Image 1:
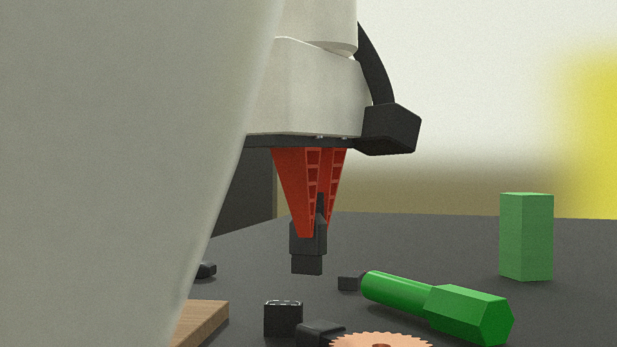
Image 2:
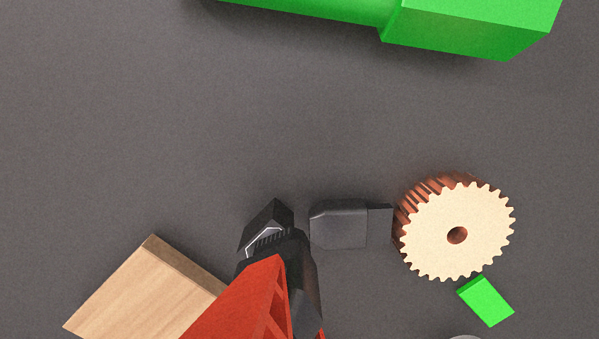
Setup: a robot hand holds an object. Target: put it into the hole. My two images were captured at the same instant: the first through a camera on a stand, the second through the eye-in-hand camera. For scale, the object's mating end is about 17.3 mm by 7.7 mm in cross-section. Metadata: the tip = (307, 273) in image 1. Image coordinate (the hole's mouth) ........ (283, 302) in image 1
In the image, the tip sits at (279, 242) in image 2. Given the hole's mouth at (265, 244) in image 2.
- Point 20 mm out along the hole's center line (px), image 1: (283, 267)
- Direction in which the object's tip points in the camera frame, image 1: [-0.01, 1.00, 0.00]
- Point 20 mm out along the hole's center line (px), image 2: (259, 283)
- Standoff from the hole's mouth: 1.6 cm
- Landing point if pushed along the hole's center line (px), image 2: (281, 216)
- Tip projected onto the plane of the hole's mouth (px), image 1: (307, 301)
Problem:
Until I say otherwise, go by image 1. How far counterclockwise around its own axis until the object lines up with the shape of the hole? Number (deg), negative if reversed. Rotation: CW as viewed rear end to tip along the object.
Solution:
21
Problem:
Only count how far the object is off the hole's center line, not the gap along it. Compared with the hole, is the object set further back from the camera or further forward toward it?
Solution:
Further back
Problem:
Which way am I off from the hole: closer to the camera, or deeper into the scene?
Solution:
Deeper into the scene.
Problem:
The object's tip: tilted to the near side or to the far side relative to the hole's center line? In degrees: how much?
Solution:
2° to the near side
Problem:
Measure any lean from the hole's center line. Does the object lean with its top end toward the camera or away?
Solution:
away
